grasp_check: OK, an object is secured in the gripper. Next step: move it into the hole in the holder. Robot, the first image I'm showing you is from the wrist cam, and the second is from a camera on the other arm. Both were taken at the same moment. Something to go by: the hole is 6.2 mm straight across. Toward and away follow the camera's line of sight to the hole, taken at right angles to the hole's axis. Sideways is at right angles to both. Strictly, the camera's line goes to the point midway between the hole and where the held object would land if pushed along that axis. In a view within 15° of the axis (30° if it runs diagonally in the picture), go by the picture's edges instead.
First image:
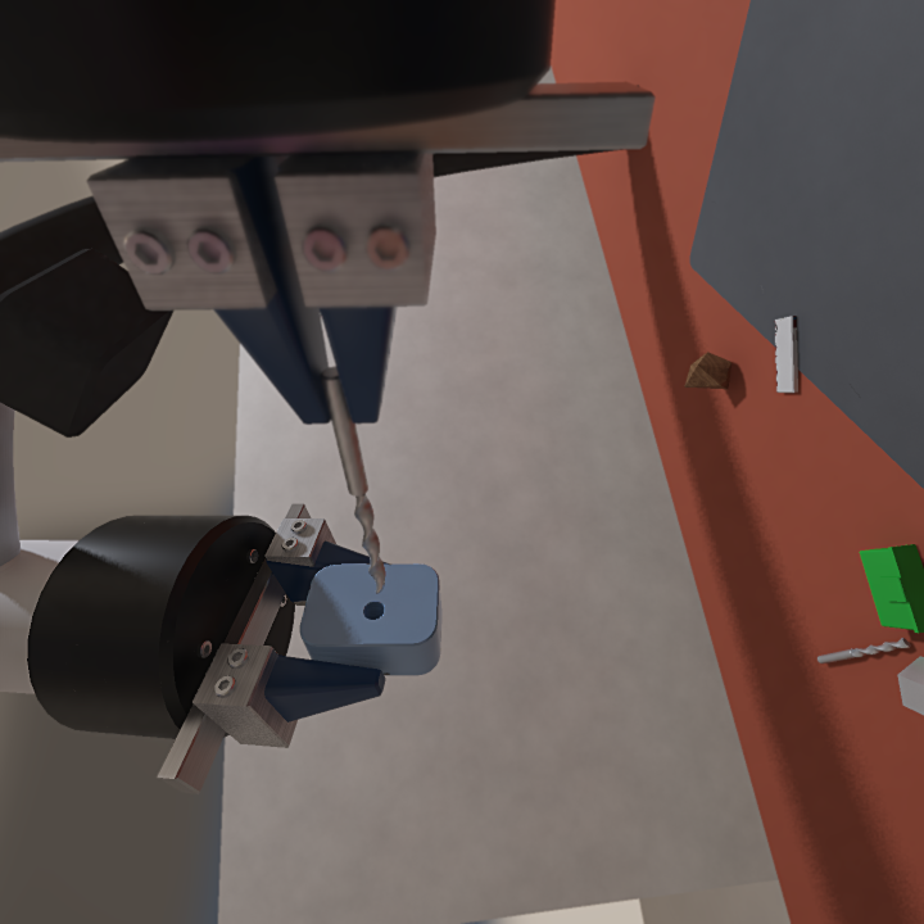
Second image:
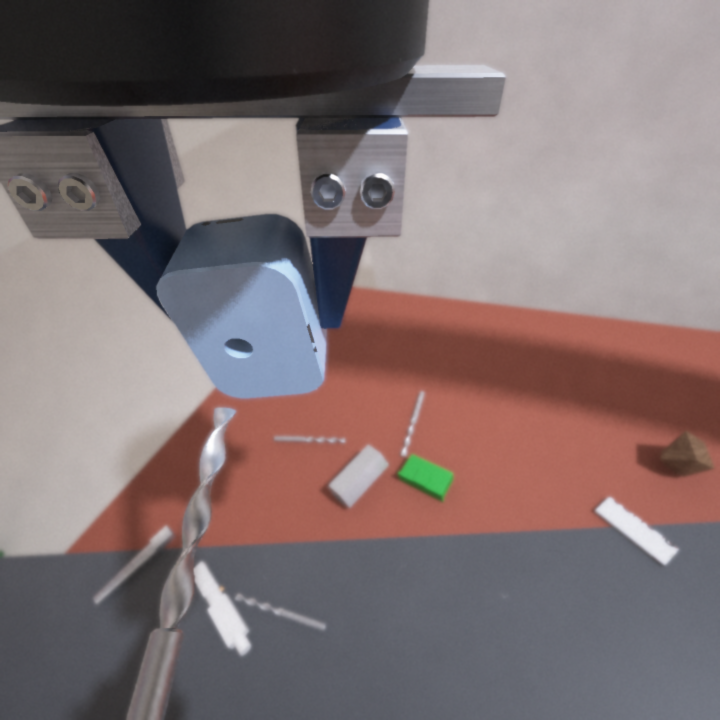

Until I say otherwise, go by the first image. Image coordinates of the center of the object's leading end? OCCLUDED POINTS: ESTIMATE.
(380,587)
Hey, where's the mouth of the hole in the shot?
(374,610)
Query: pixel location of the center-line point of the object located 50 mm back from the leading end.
(350,452)
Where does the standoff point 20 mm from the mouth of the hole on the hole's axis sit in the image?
(364,570)
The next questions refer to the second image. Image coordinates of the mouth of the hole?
(238,348)
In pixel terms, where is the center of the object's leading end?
(225,410)
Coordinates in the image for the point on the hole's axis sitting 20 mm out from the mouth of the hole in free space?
(218,423)
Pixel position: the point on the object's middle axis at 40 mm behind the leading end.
(165,643)
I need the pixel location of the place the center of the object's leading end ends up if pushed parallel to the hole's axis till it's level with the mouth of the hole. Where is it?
(238,360)
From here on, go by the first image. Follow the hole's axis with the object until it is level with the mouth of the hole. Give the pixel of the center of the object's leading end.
(386,614)
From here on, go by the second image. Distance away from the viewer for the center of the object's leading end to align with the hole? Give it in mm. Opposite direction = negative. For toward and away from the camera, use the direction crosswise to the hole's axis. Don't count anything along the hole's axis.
-4.1
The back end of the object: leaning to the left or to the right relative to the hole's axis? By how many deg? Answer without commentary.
0°
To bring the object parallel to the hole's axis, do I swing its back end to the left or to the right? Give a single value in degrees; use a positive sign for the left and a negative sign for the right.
0
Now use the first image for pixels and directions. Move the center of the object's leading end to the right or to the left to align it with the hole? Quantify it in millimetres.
Left, 3.2 mm
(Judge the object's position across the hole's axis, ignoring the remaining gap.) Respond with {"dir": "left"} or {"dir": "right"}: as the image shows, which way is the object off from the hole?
{"dir": "right"}
